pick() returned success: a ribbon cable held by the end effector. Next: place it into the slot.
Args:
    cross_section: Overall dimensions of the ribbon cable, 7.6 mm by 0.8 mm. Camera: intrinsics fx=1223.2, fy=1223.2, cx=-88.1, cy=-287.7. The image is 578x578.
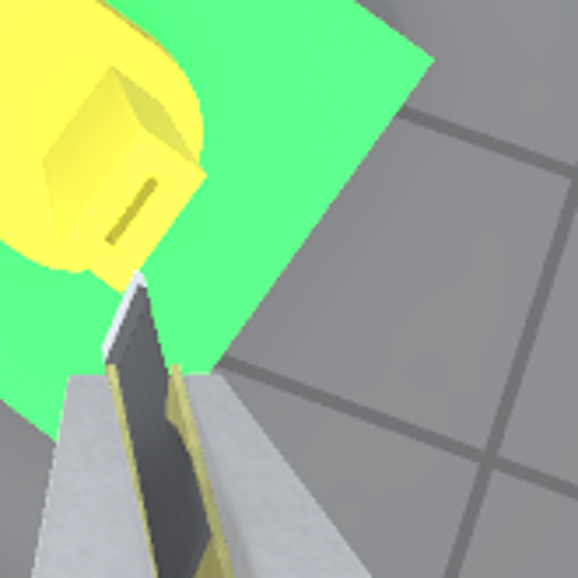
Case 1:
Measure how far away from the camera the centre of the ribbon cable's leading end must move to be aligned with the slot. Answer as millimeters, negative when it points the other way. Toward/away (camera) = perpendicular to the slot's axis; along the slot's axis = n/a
-4.6

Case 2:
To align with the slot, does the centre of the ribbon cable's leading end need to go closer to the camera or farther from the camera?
Closer

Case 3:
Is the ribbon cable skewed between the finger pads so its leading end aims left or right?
Right

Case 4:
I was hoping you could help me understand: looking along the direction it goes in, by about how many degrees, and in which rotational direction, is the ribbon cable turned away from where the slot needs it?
12° counterclockwise

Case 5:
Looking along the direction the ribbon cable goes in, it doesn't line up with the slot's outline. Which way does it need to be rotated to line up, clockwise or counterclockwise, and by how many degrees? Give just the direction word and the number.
clockwise 12

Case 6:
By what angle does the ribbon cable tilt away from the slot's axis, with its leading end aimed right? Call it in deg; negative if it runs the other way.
+1

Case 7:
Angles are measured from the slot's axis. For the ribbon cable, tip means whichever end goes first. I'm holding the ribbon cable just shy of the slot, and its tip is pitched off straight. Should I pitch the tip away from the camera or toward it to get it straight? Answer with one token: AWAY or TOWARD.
TOWARD

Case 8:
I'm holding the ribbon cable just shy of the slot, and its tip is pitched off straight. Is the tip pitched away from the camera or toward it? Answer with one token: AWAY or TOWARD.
AWAY

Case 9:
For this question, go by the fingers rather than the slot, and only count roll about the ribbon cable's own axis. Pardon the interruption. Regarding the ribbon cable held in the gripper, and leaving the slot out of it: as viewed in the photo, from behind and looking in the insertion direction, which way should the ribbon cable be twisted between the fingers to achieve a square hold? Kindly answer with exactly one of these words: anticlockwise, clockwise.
anticlockwise

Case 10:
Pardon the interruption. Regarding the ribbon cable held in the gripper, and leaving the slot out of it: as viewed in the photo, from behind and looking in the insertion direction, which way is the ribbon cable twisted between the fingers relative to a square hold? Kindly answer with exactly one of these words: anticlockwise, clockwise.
clockwise

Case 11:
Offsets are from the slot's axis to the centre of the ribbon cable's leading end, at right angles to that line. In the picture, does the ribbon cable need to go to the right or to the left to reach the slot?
It needs to go to the right.
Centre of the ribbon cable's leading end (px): (122, 310)
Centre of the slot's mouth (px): (132, 212)
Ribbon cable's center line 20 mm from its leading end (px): (140, 398)
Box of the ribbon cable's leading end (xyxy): [101, 269, 143, 351]
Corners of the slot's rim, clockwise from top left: (150, 176), (160, 183), (114, 248), (104, 240)
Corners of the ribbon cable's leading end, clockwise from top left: (135, 269), (143, 273), (110, 351), (101, 346)
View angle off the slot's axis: 20°
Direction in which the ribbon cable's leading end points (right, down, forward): [0.10, 0.14, 0.98]
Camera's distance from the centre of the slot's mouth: 13.5 cm
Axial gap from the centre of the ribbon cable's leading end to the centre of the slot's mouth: 9.9 mm
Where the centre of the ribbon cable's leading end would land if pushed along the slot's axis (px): (110, 267)
